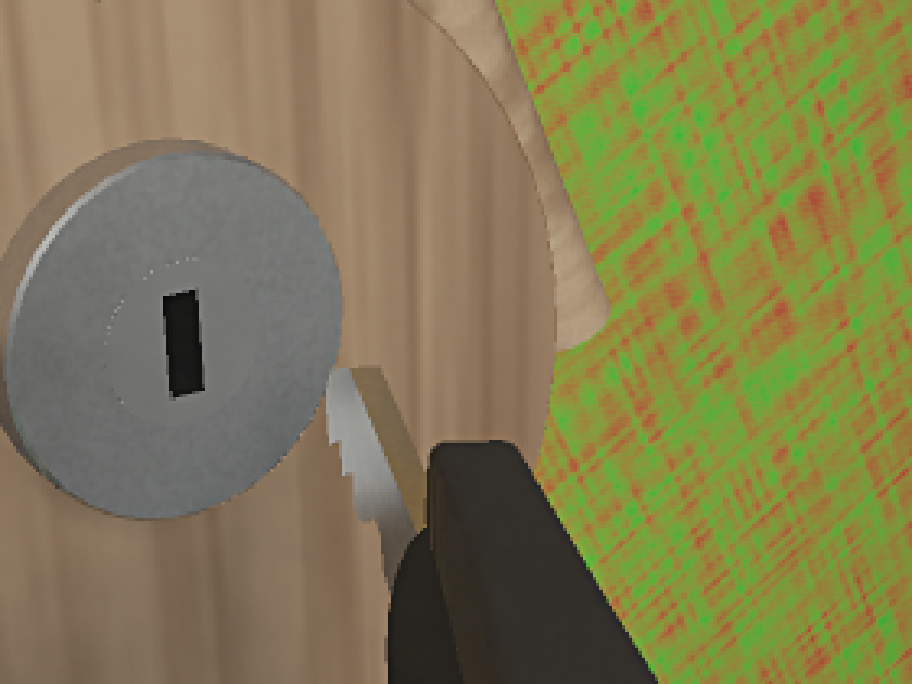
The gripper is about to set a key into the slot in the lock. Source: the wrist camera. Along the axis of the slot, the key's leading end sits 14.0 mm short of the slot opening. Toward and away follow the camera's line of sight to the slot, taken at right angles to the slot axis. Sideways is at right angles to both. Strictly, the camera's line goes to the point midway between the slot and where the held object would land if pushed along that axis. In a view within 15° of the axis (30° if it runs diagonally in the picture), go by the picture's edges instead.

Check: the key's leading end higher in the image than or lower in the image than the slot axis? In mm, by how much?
4.0 mm higher
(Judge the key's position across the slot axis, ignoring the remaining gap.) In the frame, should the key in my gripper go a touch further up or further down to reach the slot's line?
down
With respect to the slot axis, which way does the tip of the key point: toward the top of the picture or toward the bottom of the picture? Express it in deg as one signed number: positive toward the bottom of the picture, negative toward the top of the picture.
-26
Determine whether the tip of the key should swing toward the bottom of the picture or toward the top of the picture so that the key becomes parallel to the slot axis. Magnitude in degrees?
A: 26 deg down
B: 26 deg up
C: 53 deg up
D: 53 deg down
A
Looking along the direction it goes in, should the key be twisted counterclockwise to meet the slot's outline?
Yes.
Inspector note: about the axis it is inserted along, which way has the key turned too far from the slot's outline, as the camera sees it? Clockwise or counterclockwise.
clockwise
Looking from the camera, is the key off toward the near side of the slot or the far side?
Far side
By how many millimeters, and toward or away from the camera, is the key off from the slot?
5.5 mm away from the camera.
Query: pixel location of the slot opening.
(183, 344)
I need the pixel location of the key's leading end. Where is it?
(343, 381)
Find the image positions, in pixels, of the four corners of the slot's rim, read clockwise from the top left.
(161, 297), (196, 288), (204, 390), (170, 399)
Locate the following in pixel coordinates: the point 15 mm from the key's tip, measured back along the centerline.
(398, 517)
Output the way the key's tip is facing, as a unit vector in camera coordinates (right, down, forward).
[-0.24, -0.75, 0.61]
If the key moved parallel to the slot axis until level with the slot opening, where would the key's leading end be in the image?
(255, 330)
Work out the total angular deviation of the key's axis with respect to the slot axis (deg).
26
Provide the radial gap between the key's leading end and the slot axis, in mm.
6.8
